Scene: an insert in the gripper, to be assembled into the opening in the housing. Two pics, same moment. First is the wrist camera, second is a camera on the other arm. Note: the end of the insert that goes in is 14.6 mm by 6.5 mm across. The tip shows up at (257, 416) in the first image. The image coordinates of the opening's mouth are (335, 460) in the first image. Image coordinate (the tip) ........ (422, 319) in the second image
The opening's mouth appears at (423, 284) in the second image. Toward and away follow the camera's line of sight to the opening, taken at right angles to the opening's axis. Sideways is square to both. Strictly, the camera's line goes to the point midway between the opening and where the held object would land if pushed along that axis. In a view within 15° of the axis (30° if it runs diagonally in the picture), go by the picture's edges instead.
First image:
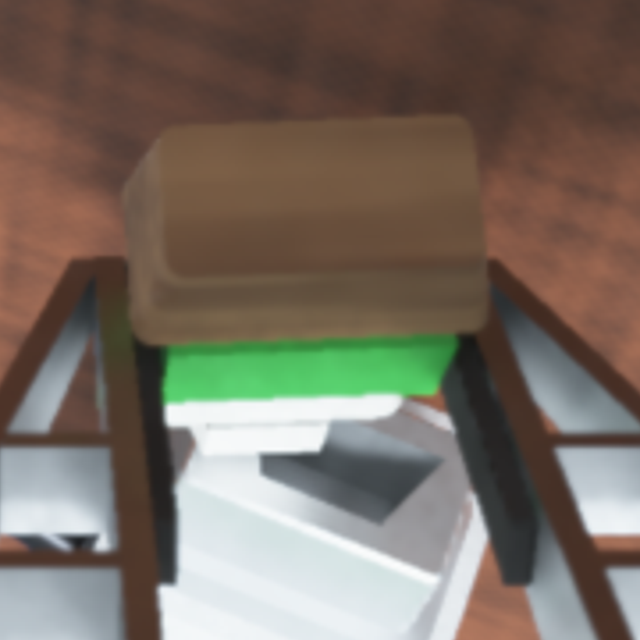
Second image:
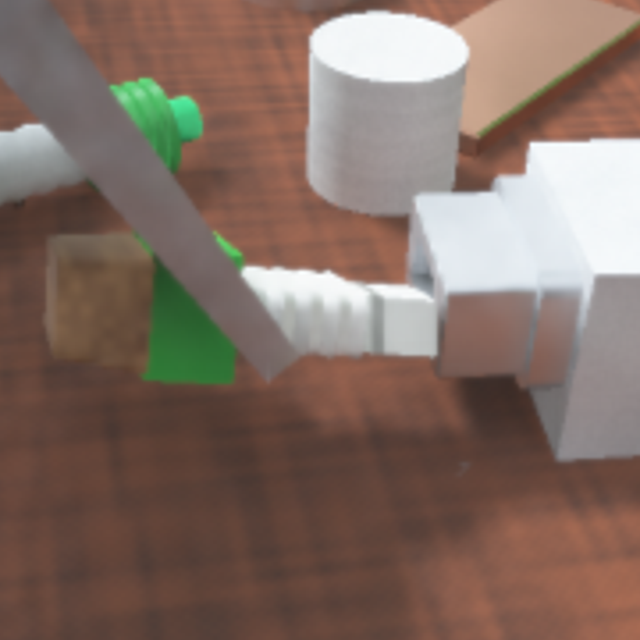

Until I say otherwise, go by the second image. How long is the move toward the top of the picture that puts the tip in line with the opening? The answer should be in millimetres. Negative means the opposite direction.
4
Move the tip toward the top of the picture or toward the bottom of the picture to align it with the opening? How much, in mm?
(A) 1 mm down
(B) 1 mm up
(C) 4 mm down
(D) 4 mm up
D
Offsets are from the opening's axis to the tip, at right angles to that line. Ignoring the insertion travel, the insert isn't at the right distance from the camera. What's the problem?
It's too close to the camera.
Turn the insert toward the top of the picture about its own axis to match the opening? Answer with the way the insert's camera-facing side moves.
no
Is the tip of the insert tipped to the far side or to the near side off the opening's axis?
far side
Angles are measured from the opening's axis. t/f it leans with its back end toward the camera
true
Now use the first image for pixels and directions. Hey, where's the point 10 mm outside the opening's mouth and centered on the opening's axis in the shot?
(363, 406)
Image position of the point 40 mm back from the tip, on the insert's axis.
(311, 226)
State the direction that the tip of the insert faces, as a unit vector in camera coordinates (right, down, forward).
[0.00, 0.36, 0.93]
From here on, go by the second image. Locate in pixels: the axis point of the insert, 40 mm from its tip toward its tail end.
(98, 297)
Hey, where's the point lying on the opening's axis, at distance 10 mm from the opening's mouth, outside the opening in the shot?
(347, 287)
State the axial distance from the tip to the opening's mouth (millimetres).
2 mm
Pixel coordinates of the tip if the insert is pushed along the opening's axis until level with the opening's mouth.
(434, 318)
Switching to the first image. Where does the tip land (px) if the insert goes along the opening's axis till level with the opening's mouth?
(254, 425)
